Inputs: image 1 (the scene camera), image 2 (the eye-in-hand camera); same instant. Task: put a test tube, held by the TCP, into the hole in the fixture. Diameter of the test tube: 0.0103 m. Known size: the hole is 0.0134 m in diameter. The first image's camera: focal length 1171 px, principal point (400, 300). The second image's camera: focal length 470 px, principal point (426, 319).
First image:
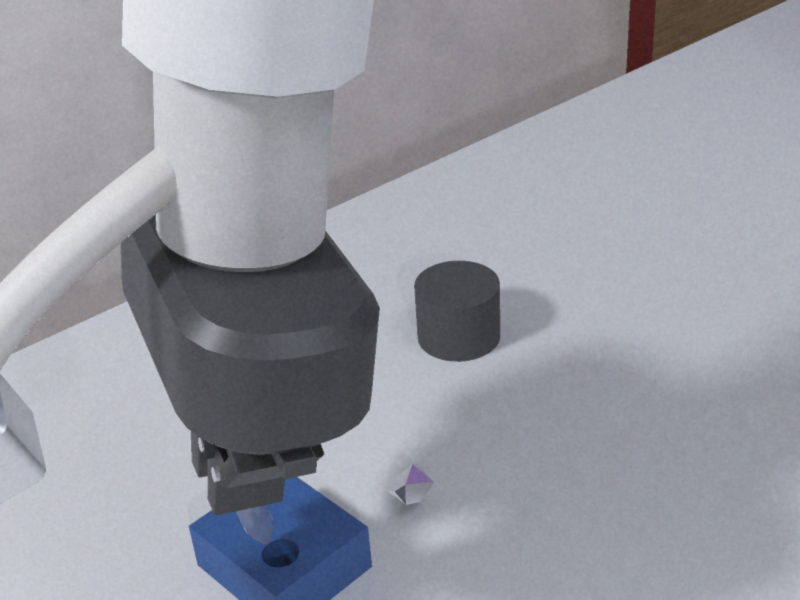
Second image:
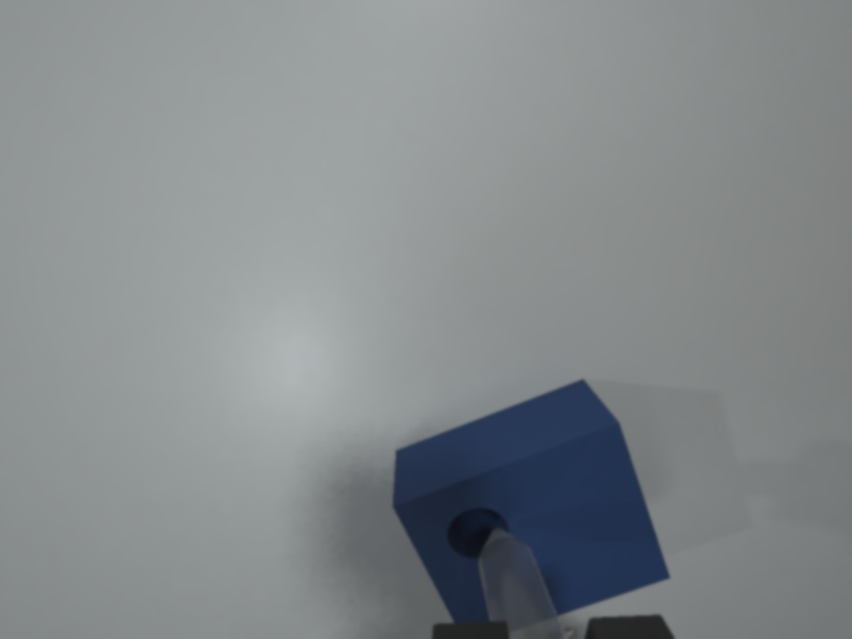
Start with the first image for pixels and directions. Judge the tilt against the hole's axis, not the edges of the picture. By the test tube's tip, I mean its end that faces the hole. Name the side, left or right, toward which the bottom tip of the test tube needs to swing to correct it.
left
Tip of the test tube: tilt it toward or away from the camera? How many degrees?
Toward, 2°
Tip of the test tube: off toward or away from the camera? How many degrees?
Away, 2°
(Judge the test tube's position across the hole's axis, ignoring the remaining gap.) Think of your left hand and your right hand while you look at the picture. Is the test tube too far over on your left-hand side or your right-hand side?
It's too far over on the left-hand side.
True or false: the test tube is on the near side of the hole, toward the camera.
False
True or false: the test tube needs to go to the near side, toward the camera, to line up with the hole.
True
